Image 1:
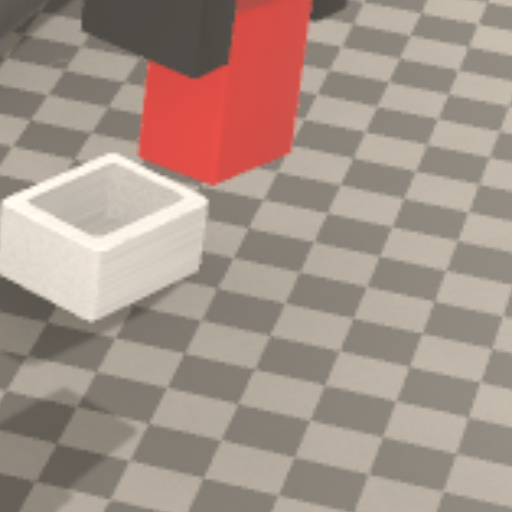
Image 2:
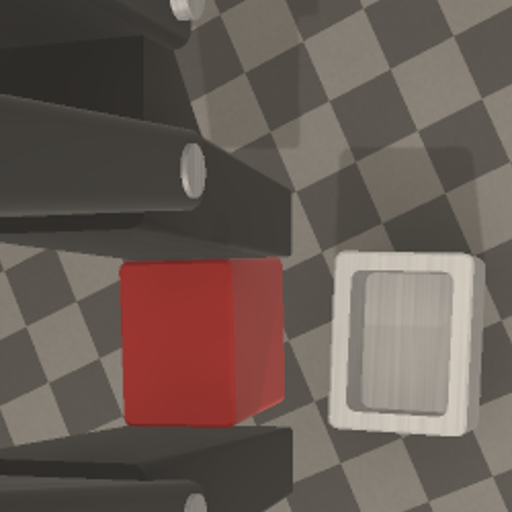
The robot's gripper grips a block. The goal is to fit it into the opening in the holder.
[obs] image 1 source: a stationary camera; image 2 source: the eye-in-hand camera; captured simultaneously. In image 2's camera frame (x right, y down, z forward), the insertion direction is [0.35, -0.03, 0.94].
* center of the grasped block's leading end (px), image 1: (214, 155)
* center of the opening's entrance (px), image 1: (106, 199)
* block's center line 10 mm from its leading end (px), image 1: (222, 89)
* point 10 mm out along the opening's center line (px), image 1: (113, 138)
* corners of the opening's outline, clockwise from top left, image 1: (23, 201), (114, 161), (187, 197), (97, 238)
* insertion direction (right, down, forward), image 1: [-0.07, 0.85, 0.52]
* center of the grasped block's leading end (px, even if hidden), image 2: (234, 330)
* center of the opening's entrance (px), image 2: (398, 342)
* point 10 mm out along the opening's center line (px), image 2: (383, 343)
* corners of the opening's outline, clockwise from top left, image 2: (351, 269), (454, 272), (447, 417), (345, 411)
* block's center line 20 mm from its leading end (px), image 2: (188, 341)
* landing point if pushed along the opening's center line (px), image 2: (269, 330)
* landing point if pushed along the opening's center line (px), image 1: (201, 251)
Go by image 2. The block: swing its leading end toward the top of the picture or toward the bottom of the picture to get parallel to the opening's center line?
down
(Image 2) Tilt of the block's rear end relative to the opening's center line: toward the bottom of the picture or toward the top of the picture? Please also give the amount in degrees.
down, 4 degrees
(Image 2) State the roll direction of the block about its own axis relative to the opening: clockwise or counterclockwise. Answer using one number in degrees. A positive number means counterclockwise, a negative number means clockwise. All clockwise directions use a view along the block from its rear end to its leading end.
3
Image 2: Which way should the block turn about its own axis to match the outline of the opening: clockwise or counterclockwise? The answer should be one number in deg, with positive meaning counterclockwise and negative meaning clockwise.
-3
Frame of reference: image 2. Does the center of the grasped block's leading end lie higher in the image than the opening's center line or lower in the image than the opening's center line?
higher
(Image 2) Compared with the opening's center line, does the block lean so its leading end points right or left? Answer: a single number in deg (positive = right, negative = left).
-3
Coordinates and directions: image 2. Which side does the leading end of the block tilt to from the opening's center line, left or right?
left
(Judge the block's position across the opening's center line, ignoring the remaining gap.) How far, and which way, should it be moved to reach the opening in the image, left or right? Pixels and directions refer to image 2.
19.0 mm right
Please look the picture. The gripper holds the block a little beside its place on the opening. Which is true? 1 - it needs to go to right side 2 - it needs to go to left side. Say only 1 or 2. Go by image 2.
1
